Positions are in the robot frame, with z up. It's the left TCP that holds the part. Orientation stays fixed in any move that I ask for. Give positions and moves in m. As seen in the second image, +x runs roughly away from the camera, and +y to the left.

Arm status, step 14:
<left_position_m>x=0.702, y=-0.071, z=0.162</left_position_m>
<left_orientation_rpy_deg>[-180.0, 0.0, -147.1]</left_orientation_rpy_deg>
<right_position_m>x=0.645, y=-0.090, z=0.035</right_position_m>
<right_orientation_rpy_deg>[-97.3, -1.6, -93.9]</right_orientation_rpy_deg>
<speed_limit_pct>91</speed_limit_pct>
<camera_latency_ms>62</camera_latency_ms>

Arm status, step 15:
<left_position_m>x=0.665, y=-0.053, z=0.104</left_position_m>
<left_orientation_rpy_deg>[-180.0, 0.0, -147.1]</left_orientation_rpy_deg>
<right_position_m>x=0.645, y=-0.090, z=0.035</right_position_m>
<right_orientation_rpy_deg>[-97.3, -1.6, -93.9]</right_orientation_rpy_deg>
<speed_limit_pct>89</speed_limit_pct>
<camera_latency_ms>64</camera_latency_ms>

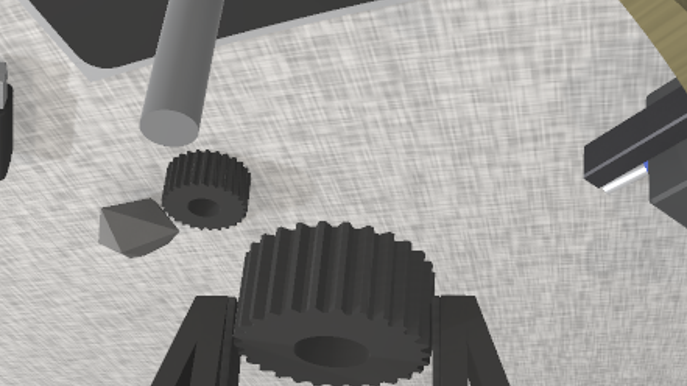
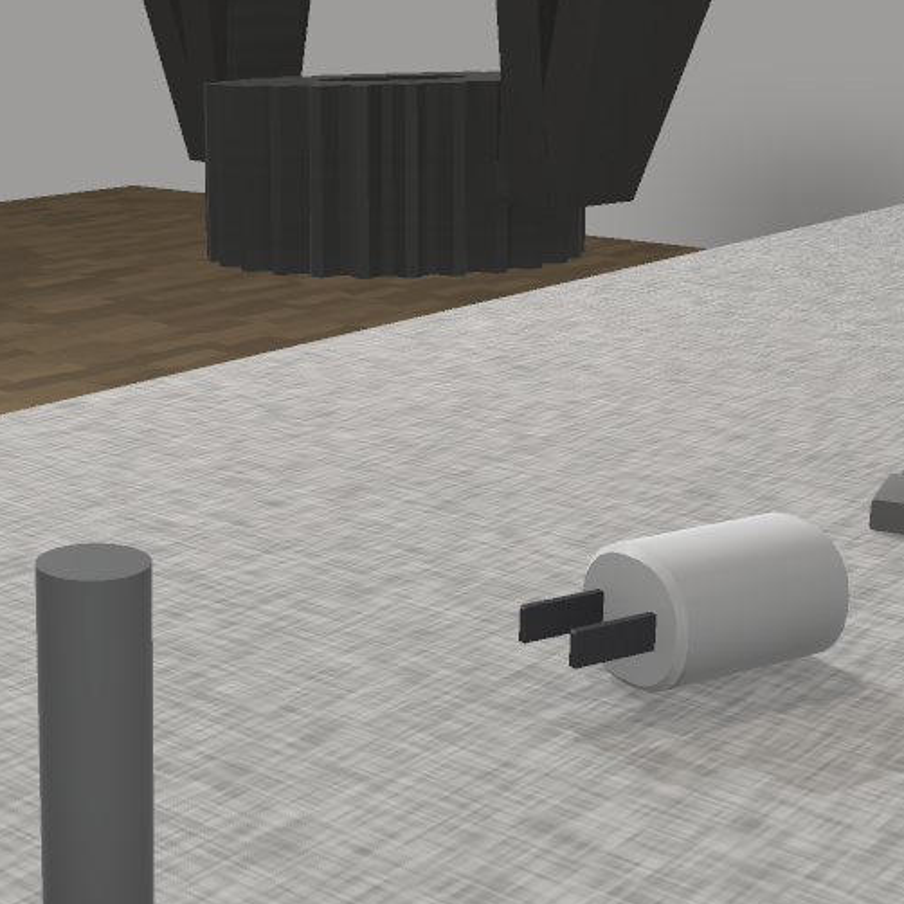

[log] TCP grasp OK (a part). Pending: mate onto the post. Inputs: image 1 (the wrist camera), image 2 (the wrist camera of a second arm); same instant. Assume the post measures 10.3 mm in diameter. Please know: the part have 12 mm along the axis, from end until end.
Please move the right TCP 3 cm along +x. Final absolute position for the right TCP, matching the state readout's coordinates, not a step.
x=0.675, y=-0.090, z=0.035
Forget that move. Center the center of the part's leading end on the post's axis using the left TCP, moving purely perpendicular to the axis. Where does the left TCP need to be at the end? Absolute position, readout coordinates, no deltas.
x=0.688, y=-0.032, z=0.104
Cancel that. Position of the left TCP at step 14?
x=0.702, y=-0.071, z=0.162
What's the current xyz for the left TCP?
x=0.665, y=-0.053, z=0.104
